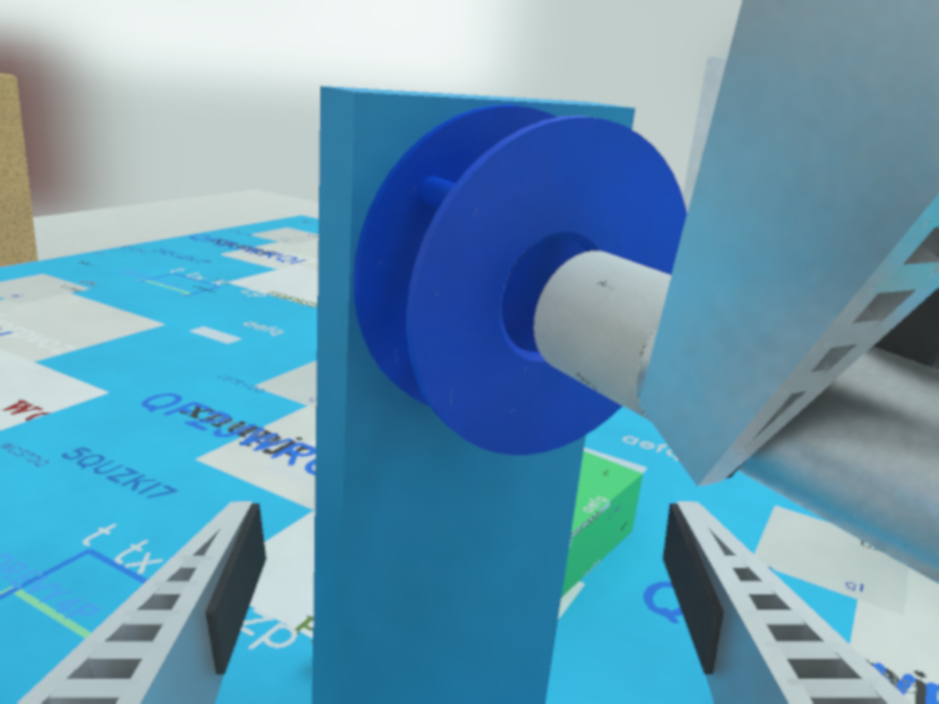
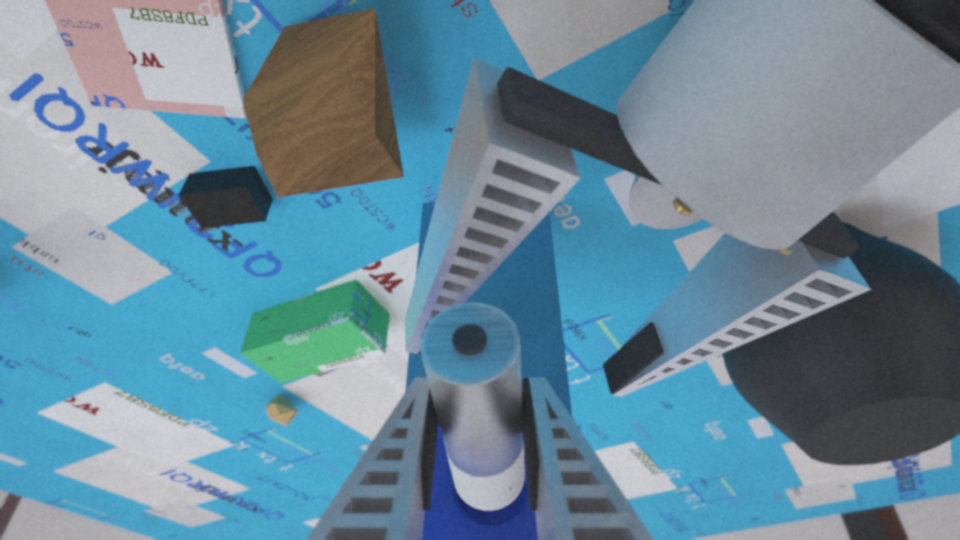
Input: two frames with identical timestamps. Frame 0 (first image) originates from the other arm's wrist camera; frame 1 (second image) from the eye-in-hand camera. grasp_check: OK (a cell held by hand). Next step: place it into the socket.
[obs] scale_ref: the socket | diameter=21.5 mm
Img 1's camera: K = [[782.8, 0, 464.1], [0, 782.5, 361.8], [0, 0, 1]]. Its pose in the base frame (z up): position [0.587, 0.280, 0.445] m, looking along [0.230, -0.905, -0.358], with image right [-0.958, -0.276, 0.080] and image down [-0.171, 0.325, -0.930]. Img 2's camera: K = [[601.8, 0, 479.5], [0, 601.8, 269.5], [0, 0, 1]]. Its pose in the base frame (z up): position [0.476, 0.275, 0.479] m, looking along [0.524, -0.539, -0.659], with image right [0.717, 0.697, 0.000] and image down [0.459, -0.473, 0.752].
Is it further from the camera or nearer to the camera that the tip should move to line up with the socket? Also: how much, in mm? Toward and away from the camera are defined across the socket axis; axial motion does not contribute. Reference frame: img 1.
nearer, 0.1 mm

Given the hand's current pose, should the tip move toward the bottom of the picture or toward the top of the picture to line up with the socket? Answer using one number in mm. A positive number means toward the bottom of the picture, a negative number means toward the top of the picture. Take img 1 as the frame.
-0.1
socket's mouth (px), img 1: [555, 298]
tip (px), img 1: [582, 311]
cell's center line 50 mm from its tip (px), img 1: [854, 435]
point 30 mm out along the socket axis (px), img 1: [682, 355]
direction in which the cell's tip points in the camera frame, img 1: [-0.53, -0.34, 0.78]
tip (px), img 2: [489, 475]
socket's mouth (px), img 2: [490, 485]
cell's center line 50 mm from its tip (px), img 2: [476, 389]
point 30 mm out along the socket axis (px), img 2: [484, 442]
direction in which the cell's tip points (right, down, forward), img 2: [0.07, 0.66, 0.75]
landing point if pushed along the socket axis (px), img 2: [490, 485]
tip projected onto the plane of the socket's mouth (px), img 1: [555, 299]
